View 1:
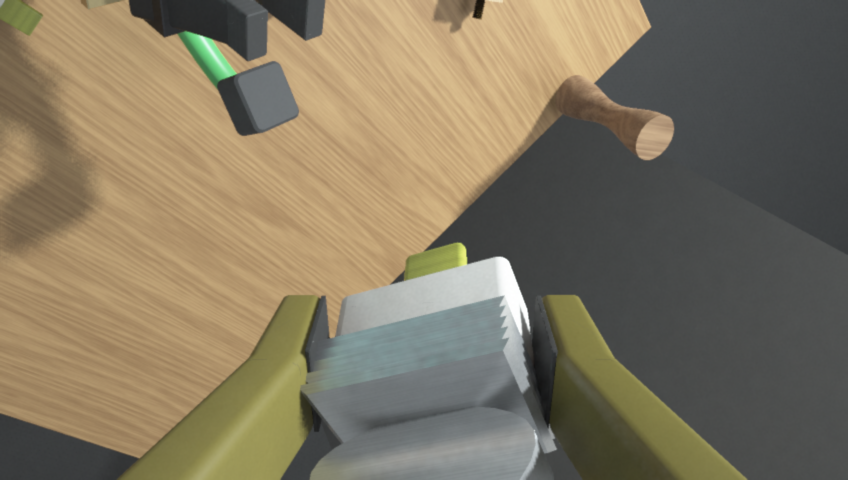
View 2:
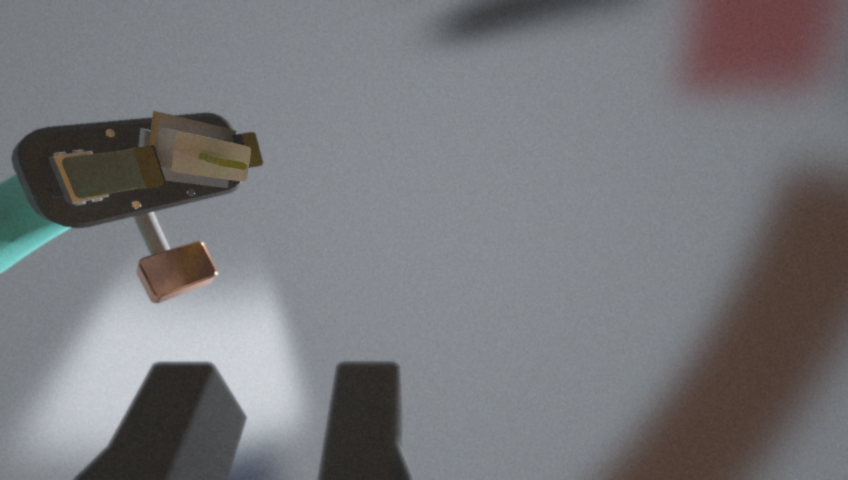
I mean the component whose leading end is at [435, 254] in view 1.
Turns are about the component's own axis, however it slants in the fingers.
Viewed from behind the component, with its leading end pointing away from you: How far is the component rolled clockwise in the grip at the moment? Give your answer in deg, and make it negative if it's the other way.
-20
